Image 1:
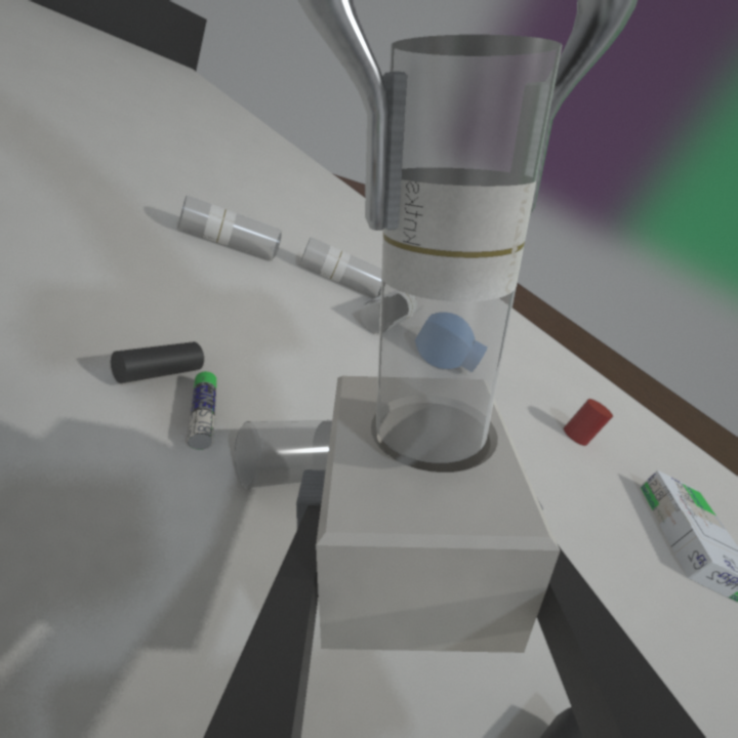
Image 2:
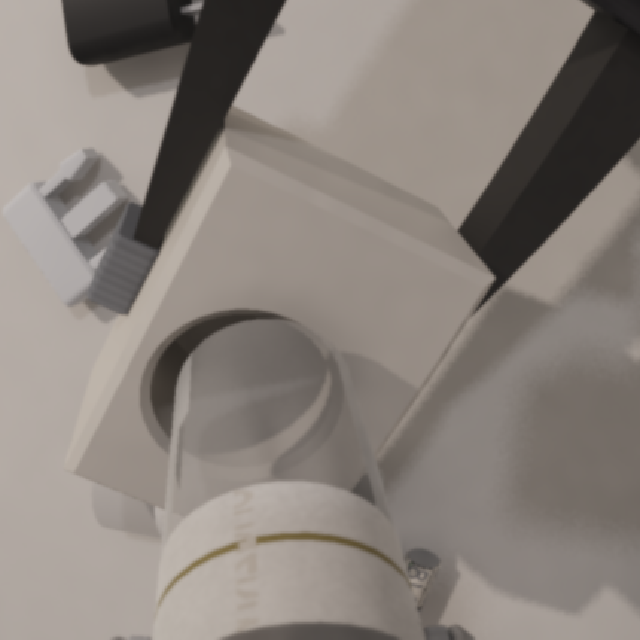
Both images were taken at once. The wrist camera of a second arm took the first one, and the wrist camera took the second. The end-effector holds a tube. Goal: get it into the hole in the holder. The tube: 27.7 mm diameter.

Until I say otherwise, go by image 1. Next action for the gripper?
Shift the tube 5 mm away from the camera. Then push it straight in.

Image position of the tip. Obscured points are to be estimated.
(430, 429)

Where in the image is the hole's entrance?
(433, 429)

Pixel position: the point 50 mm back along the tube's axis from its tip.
(453, 226)

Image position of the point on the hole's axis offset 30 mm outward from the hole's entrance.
(446, 325)

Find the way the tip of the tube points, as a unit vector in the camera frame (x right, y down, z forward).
[-0.02, 0.87, 0.50]

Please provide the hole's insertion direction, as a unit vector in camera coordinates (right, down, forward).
[-0.03, 0.87, 0.49]

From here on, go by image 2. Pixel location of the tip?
(264, 394)

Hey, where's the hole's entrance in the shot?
(241, 400)

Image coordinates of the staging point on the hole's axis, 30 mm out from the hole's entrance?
(246, 522)

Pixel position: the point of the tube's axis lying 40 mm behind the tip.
(281, 576)

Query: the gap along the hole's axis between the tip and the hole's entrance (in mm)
3 mm

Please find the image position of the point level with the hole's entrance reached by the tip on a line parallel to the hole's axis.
(263, 383)

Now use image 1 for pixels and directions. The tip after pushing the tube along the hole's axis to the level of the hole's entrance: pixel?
(429, 439)

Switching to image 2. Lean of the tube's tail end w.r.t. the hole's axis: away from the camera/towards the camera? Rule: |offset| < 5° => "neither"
neither

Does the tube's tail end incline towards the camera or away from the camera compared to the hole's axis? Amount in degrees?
0°
